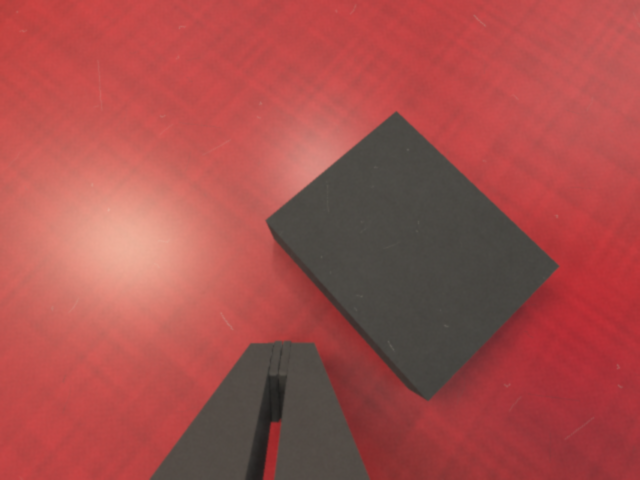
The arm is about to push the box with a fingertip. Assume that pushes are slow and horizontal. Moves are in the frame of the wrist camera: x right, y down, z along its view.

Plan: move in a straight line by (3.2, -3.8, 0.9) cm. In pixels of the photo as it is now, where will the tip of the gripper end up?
(383, 234)

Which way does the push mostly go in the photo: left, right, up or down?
up

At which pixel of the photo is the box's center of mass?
(402, 251)

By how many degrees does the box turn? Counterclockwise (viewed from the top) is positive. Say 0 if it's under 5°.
-15

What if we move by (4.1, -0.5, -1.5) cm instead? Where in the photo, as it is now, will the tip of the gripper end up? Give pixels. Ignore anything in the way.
(437, 362)
